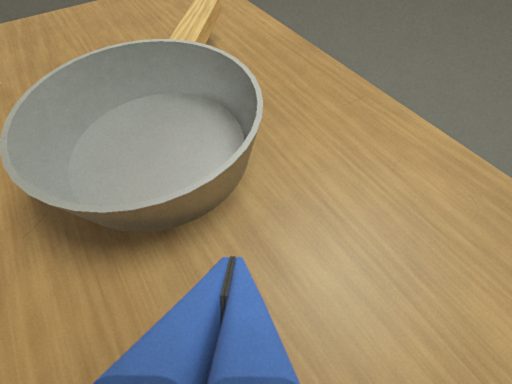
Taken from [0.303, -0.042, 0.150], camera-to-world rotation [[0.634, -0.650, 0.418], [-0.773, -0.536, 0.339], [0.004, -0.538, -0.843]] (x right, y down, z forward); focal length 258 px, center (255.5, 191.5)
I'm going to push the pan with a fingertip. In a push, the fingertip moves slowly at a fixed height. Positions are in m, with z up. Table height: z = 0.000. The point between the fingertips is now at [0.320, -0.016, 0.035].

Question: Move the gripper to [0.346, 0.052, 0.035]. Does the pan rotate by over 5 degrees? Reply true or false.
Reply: false

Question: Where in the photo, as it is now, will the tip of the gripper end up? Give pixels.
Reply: [175, 162]

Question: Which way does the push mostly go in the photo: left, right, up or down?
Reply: up
